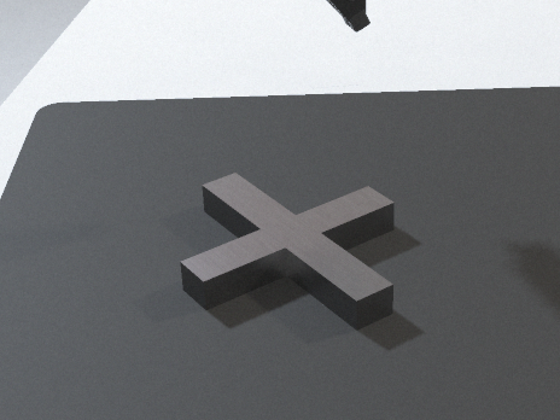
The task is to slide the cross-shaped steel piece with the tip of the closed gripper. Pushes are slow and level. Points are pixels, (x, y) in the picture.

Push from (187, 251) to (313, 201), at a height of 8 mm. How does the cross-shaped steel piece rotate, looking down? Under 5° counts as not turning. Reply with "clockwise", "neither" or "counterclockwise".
clockwise

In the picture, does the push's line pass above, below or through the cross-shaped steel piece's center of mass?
Above it

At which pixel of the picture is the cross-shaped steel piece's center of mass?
(291, 245)

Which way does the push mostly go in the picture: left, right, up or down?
right
